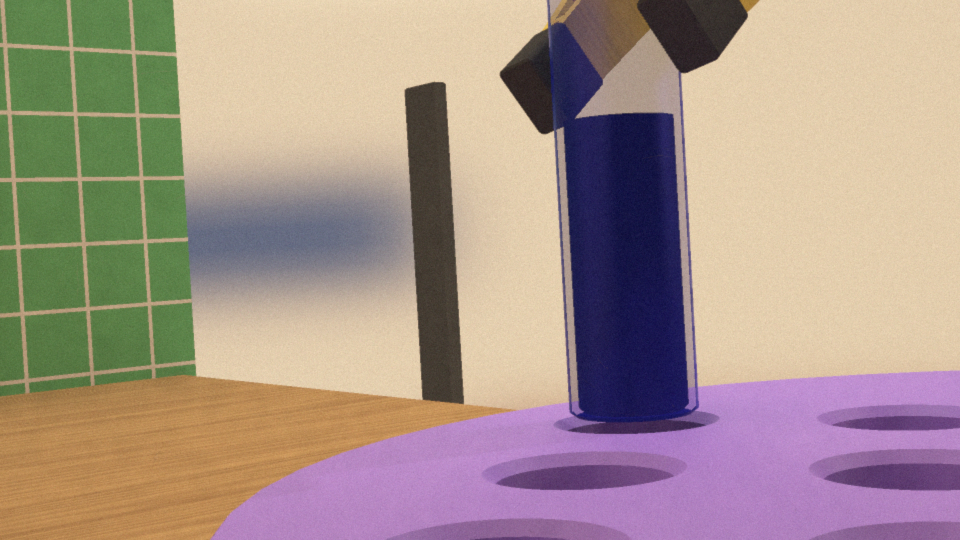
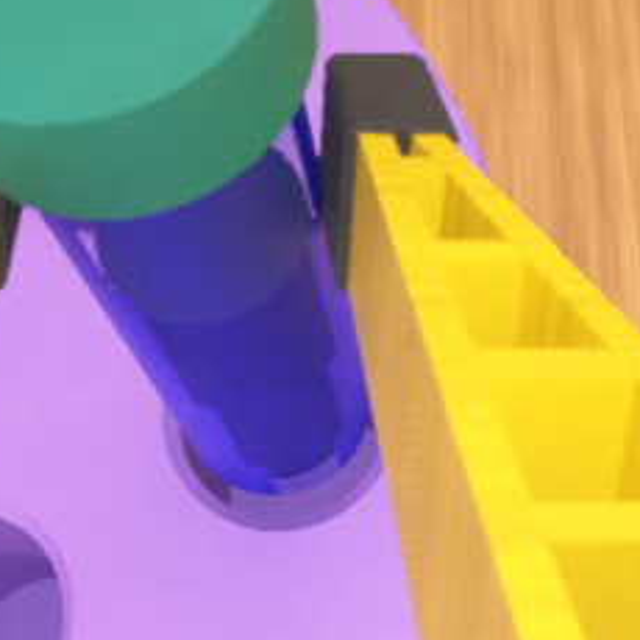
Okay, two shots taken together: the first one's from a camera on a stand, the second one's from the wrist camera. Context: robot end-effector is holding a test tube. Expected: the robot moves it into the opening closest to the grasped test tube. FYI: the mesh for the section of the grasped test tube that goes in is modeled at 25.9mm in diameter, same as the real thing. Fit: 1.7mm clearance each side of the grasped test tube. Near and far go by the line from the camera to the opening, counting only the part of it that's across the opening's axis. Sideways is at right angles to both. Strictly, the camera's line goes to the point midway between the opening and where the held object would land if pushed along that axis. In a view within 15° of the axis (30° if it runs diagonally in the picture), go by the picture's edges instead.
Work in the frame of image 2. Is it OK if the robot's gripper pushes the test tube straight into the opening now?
Yes. It's lined up and straight, so push it straight in.

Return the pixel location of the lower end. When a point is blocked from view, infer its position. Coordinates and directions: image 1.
(634, 413)

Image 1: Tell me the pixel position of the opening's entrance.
(635, 420)

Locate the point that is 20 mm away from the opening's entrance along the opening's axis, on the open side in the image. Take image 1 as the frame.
(630, 321)

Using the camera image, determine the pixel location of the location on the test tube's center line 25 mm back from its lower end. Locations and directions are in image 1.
(627, 289)

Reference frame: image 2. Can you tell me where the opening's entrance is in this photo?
(279, 408)

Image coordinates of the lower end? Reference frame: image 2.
(277, 402)

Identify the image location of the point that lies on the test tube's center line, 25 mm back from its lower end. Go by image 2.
(250, 339)

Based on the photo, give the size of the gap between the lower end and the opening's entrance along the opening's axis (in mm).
1.5

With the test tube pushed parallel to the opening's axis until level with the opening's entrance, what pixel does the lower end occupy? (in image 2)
(279, 405)

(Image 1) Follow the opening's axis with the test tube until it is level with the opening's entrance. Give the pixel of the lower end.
(634, 421)

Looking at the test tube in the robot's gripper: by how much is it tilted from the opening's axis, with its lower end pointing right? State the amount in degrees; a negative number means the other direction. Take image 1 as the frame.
0.0

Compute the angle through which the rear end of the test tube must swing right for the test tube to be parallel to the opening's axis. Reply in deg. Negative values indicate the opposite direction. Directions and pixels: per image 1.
0.0

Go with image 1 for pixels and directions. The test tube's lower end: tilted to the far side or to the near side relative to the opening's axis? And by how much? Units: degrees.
0.1° to the near side
